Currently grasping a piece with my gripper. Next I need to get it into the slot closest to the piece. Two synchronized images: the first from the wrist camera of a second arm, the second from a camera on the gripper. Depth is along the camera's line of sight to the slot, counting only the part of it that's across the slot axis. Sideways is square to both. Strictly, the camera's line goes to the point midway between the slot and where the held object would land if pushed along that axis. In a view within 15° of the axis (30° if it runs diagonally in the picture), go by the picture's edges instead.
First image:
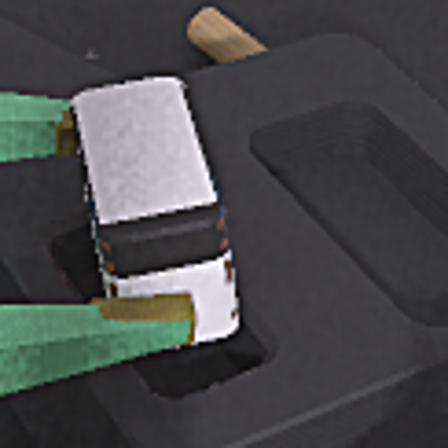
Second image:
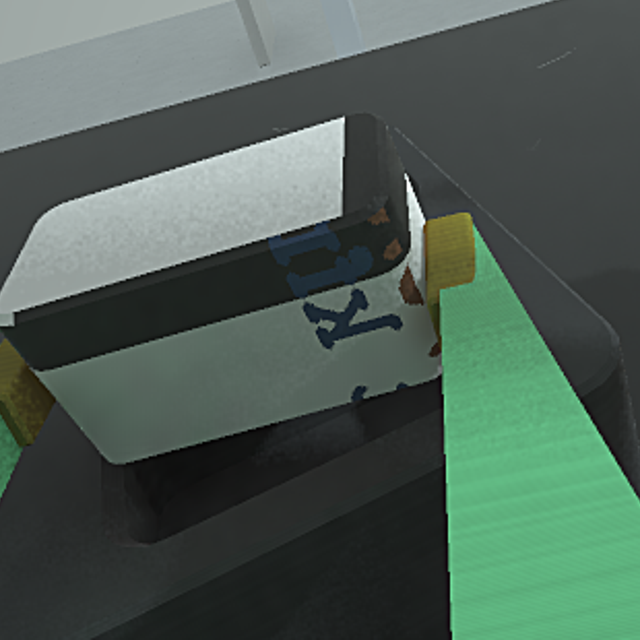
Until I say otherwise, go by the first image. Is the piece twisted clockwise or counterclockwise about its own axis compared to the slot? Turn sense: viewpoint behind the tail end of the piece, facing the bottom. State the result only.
clockwise
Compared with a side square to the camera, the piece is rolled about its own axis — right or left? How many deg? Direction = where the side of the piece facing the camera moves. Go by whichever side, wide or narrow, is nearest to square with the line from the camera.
right, 3.4°
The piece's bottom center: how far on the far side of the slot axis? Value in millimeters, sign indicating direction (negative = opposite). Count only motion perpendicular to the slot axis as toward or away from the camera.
1.1
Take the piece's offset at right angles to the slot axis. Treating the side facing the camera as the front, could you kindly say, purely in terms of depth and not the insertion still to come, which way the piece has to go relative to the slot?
Toward the front
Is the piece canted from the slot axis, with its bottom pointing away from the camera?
no
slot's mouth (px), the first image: x=154, y=290
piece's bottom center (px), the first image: x=160, y=266
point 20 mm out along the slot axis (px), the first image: x=157, y=205
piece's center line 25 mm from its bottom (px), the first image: x=142, y=153
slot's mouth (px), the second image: x=300, y=395
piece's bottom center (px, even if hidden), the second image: x=282, y=360
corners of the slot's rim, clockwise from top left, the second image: x=115, y=421, x=433, y=282, x=500, y=367, x=121, y=546
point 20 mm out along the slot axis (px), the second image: x=249, y=265
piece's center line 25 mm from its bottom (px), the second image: x=195, y=210
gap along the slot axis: 5.0 mm
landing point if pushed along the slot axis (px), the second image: x=294, y=390
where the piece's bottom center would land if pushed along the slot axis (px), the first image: x=159, y=286
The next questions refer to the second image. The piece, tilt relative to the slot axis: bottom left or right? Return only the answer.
right
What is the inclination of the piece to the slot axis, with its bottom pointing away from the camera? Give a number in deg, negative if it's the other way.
6.8
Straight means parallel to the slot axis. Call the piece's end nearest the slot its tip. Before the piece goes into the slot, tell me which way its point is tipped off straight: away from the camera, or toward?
Away
